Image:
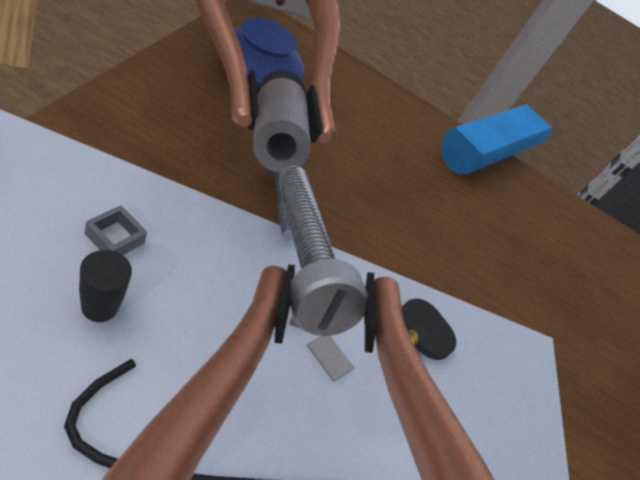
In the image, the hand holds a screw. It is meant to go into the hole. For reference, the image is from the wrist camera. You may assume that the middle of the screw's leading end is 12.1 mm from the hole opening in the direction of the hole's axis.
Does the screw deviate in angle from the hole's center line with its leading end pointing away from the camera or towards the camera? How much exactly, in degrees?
towards, 1 deg
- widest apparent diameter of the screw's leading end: 29 px
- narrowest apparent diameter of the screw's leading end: 25 px
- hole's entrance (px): (281, 146)
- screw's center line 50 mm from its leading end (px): (320, 271)
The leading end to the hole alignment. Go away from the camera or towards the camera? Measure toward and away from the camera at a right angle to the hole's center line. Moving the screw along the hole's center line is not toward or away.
towards
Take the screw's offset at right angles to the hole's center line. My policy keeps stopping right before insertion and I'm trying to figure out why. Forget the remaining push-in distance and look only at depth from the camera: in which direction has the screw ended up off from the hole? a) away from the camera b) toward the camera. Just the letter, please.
a
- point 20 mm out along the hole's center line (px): (281, 174)
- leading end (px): (293, 178)
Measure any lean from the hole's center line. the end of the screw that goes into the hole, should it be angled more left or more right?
right
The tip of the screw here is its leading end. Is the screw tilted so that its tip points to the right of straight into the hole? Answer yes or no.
no
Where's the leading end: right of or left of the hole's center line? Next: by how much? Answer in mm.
right, 3.7 mm
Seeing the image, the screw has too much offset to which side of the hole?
The right
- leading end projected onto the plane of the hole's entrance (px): (292, 161)
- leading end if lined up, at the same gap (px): (281, 163)
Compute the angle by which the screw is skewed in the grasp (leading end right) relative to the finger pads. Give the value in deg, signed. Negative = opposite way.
-15
